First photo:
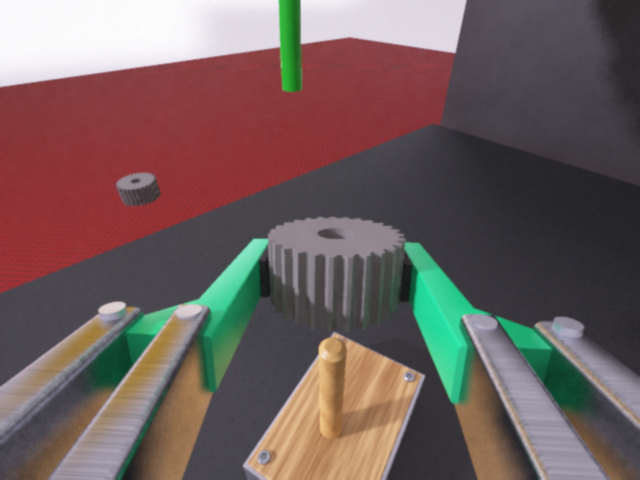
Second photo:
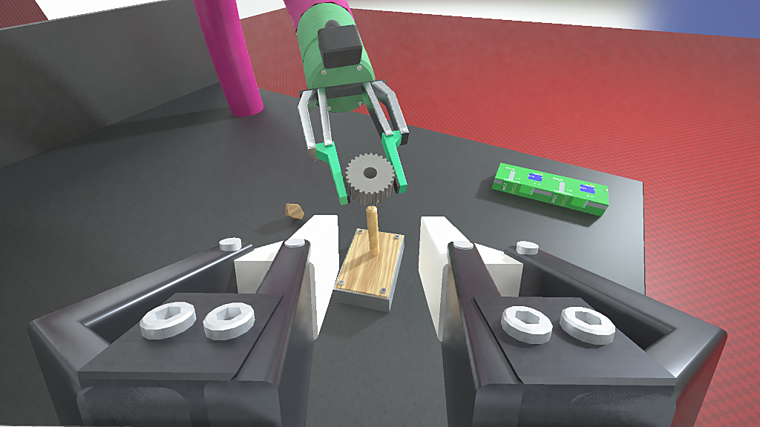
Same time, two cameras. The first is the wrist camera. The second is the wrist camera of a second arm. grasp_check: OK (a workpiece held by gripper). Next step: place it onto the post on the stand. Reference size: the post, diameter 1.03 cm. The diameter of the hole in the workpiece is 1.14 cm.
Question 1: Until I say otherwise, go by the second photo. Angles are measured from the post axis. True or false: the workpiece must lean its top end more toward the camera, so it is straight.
False
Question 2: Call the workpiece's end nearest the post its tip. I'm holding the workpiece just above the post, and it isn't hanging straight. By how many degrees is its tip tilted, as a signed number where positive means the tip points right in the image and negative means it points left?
-4°
